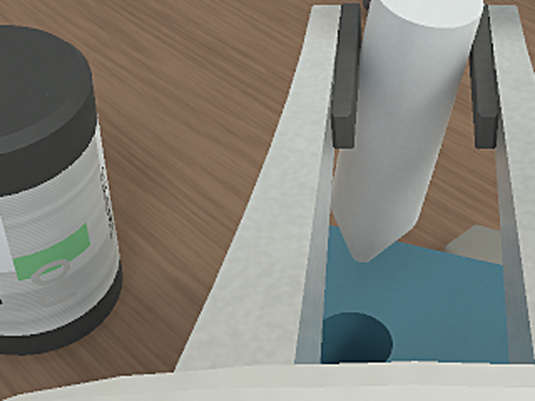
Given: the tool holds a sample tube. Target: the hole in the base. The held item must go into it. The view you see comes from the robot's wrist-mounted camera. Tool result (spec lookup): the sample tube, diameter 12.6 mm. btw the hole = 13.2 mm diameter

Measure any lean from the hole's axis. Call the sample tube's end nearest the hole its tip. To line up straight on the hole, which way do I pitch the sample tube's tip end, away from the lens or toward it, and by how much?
Toward the lens, 6°
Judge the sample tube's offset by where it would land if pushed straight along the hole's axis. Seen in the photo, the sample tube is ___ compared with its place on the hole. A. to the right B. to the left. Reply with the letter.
A
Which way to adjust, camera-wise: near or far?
Near.
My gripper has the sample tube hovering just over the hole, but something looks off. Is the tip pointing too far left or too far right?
Too far left.
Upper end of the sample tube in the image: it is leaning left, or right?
right
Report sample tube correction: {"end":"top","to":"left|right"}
{"end":"top","to":"left"}
